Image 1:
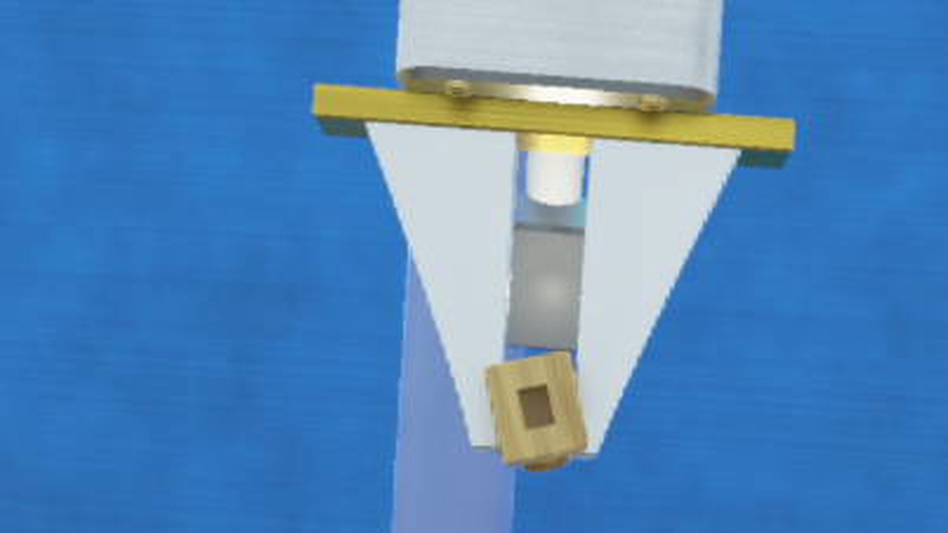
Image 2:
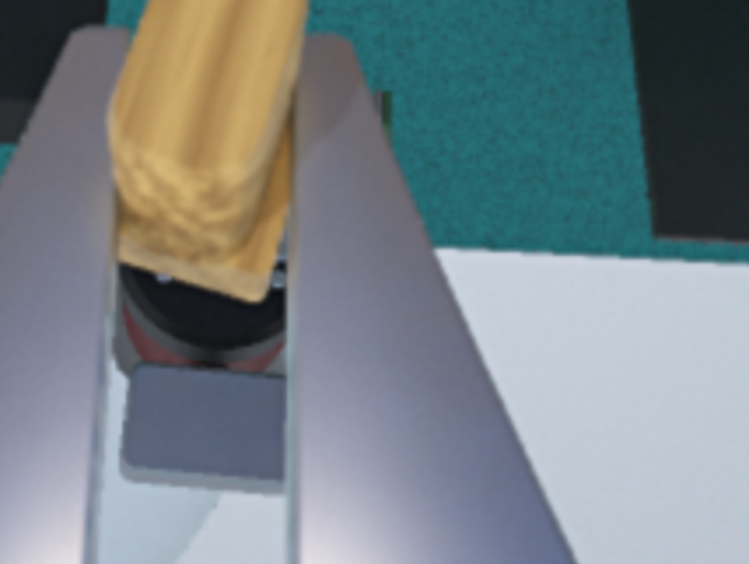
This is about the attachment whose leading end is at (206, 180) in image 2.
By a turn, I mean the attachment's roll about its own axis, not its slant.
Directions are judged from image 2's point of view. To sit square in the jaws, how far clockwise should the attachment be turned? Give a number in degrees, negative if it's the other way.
-15

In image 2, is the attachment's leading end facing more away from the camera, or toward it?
away
